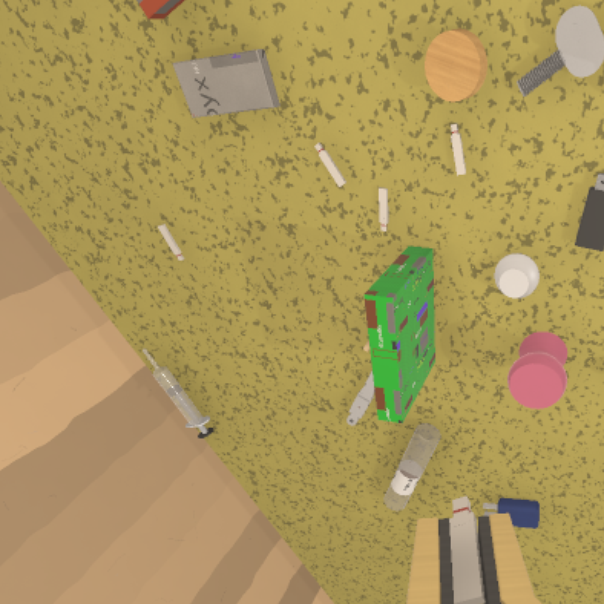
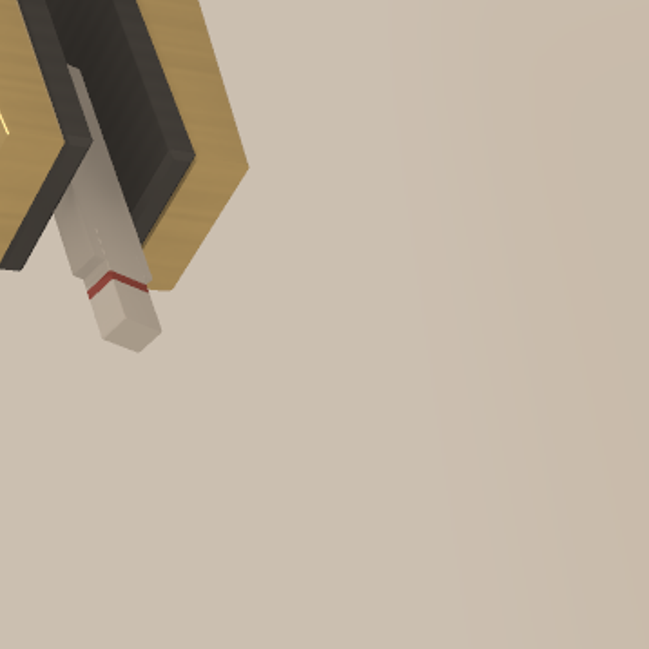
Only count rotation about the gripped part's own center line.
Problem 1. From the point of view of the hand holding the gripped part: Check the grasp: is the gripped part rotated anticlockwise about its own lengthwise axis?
Yes

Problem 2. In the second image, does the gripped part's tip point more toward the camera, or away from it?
Toward
